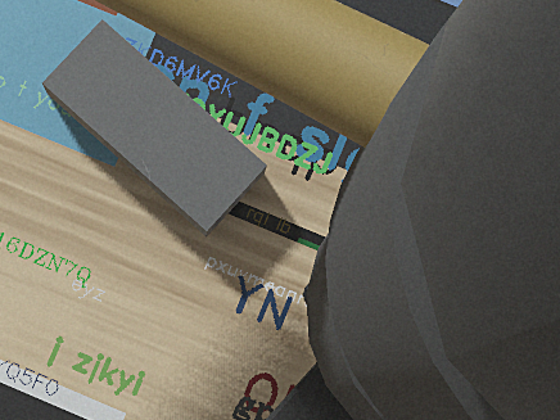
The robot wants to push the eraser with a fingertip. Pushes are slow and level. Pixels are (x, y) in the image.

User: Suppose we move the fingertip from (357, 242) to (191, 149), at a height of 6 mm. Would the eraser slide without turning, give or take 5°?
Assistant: Yes.

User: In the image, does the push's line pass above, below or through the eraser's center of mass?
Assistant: Through it

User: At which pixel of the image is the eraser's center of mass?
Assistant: (154, 128)

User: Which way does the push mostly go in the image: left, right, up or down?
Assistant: left
